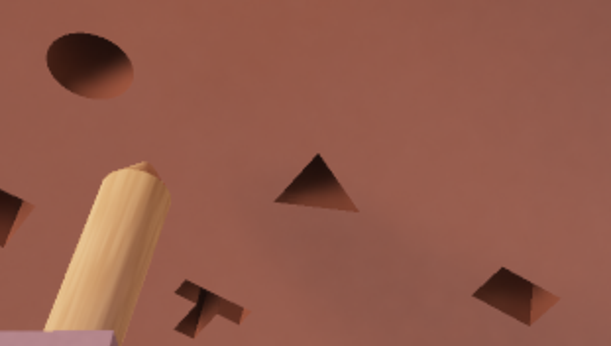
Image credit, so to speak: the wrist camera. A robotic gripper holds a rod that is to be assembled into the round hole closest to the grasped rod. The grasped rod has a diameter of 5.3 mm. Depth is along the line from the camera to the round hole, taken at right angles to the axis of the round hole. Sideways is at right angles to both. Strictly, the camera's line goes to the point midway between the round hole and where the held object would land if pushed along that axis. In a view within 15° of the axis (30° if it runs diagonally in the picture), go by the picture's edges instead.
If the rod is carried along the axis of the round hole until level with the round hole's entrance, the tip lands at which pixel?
[165, 113]
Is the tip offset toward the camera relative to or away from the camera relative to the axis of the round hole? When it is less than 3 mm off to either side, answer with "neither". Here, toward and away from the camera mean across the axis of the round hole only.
neither
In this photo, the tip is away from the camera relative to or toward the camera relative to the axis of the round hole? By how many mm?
Away, 2.0 mm
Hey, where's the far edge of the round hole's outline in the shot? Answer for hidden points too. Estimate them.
[79, 95]
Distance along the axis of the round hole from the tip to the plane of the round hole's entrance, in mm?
6.7 mm
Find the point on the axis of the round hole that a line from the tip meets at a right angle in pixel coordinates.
[67, 120]
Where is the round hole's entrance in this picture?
[90, 66]
